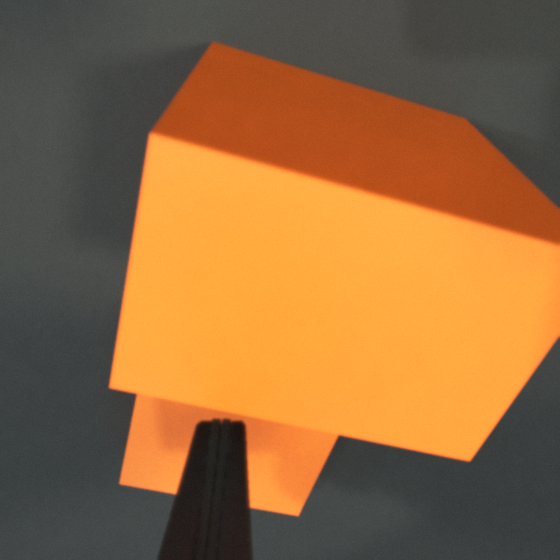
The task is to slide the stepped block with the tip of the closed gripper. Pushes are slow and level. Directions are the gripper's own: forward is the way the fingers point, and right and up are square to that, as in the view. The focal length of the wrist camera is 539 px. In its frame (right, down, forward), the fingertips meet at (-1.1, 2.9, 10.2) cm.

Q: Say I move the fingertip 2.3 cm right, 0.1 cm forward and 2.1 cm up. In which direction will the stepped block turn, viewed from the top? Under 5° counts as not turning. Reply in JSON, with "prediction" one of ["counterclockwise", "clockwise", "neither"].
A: {"prediction": "neither"}

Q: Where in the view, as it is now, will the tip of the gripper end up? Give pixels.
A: (356, 347)
